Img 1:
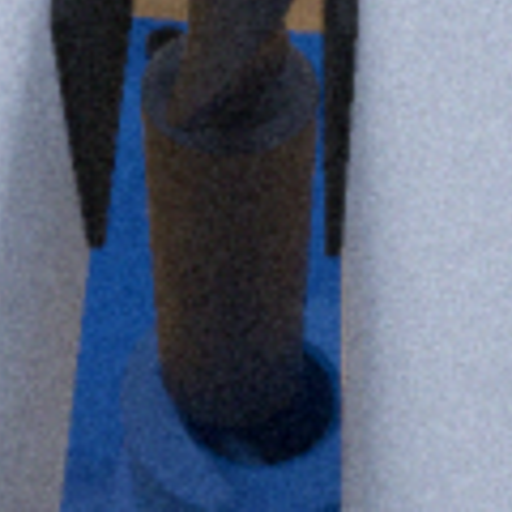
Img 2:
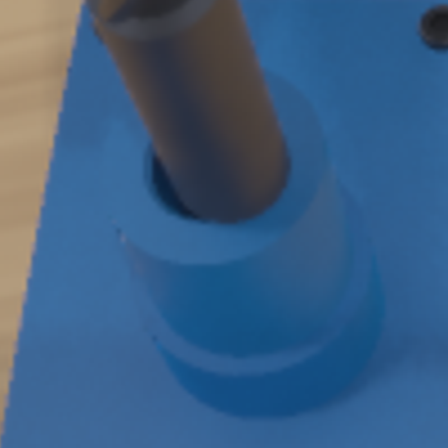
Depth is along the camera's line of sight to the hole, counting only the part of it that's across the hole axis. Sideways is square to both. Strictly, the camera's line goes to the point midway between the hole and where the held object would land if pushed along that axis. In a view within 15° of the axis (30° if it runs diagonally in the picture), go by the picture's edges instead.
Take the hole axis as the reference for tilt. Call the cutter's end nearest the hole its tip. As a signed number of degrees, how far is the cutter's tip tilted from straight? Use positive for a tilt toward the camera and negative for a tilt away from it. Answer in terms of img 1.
+4°
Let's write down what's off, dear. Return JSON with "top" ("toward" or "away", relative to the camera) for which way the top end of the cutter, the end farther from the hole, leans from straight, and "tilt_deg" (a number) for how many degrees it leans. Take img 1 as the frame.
{"top": "away", "tilt_deg": 4}
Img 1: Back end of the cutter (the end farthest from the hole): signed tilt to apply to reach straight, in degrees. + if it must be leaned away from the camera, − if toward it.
-4°
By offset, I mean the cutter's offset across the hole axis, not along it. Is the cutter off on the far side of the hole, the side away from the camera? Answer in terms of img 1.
Yes
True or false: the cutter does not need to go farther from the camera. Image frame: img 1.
True
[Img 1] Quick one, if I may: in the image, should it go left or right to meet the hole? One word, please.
right
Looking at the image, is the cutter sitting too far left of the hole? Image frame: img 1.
Yes
